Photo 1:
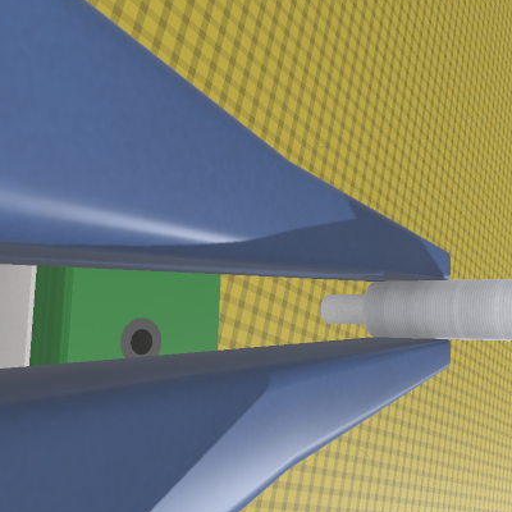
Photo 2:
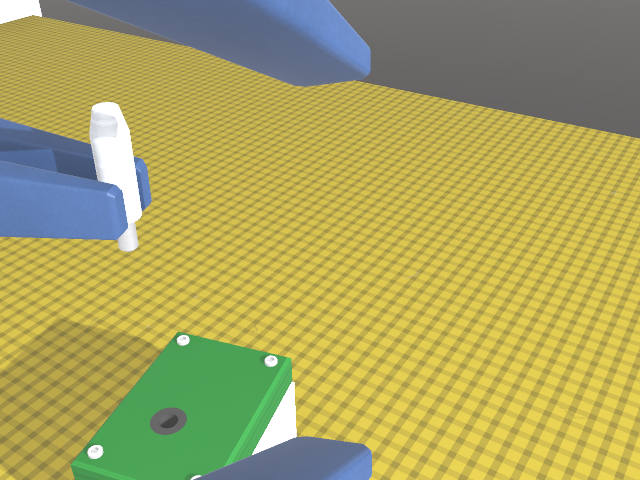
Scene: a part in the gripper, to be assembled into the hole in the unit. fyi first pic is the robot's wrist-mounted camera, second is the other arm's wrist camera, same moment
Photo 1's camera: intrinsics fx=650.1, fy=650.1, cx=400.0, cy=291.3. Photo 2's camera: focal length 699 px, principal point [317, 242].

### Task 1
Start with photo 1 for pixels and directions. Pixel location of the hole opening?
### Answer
[141, 341]
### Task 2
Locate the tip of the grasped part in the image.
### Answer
[325, 309]
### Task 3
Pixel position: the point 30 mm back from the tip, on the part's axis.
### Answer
[476, 309]
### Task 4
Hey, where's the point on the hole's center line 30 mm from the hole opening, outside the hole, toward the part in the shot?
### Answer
[232, 343]
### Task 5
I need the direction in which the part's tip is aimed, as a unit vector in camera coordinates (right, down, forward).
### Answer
[-0.88, 0.01, 0.47]
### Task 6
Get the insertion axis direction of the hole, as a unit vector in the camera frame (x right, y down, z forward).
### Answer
[-0.87, 0.03, 0.50]
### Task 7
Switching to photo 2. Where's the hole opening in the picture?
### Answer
[168, 420]
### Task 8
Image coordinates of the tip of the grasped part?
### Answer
[129, 248]
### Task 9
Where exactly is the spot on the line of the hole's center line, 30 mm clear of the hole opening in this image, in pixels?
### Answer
[155, 349]
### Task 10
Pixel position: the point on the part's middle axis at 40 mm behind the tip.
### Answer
[107, 117]
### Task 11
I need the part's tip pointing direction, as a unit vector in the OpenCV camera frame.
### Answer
[-0.01, 0.83, 0.56]
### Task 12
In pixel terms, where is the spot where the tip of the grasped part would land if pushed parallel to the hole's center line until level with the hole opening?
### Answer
[158, 401]
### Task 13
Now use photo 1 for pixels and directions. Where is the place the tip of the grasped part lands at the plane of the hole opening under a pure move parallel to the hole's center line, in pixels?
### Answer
[116, 313]
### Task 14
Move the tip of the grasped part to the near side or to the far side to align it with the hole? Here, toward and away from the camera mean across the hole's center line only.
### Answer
Far side
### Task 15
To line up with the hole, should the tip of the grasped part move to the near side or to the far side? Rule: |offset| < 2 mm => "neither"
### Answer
Far side
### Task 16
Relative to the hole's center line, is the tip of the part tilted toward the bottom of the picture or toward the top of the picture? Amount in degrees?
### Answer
Up, 1°
